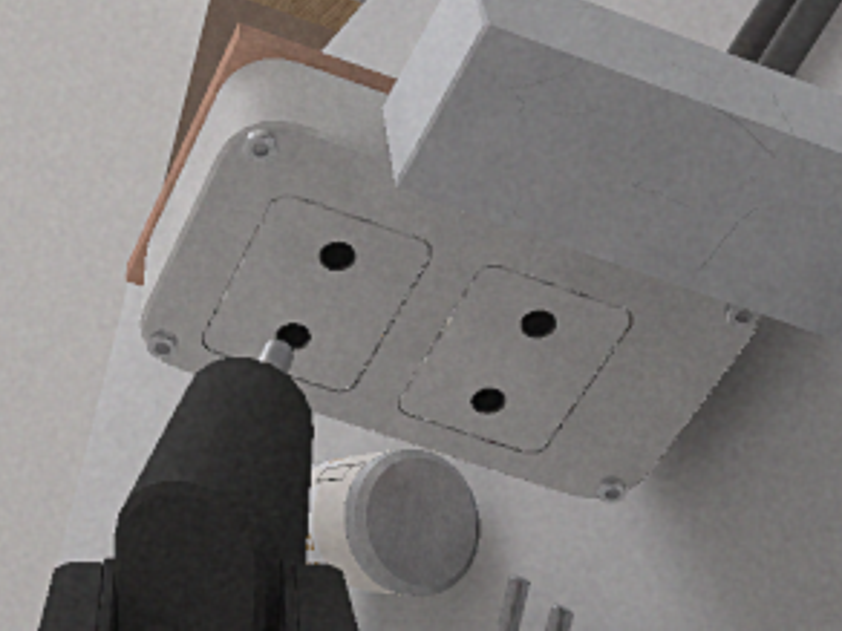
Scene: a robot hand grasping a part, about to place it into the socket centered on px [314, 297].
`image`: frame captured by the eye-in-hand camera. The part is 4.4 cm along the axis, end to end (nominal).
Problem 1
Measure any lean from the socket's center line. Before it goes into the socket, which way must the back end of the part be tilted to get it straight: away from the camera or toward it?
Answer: The back end must be tilted 14° away from the camera.

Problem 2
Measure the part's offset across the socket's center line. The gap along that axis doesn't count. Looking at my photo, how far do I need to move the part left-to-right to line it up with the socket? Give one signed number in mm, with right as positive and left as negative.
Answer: +6.9 mm

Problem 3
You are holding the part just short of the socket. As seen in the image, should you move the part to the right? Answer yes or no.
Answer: Yes

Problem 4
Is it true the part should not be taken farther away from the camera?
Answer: No

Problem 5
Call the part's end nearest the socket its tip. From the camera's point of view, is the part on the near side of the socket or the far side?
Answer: The near side.

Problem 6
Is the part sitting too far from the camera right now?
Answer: No

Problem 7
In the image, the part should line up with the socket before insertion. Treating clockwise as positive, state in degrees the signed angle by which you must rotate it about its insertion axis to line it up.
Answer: +21°

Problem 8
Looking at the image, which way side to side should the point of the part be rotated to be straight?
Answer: Left

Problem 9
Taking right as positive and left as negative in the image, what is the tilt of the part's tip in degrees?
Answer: 13°

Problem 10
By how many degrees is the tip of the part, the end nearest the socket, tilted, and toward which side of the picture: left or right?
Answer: 13° to the right
